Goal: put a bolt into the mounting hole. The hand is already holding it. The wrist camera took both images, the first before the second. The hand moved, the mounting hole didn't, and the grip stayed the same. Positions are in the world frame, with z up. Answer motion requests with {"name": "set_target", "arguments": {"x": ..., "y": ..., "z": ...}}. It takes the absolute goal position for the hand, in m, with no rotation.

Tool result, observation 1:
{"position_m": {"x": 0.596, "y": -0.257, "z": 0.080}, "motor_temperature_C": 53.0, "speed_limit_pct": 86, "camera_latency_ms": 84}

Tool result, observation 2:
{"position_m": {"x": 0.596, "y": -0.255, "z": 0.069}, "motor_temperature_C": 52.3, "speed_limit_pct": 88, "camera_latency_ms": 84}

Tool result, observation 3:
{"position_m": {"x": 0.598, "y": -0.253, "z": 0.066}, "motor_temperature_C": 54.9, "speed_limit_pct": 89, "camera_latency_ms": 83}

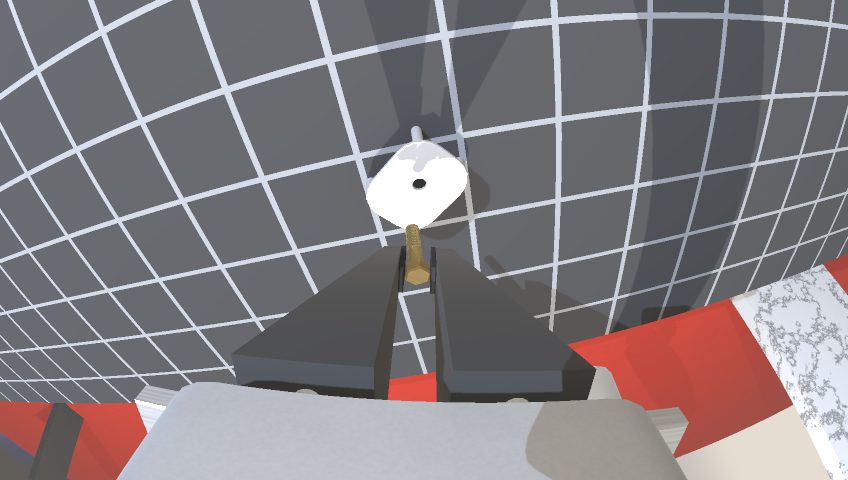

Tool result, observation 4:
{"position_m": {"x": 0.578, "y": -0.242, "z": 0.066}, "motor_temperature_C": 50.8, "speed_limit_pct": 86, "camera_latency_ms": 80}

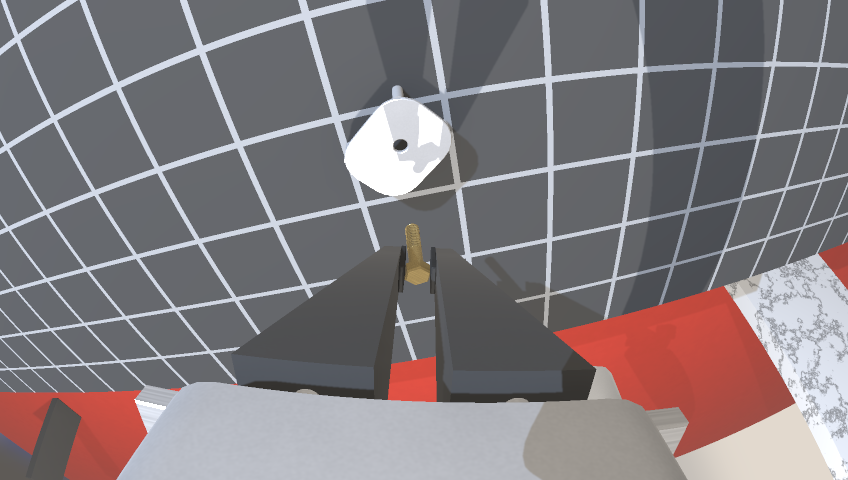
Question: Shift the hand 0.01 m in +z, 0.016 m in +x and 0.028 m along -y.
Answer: {"name": "set_target", "arguments": {"x": 0.594, "y": -0.270, "z": 0.076}}
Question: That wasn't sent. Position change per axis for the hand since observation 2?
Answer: {"x": -0.018, "y": 0.013, "z": -0.003}
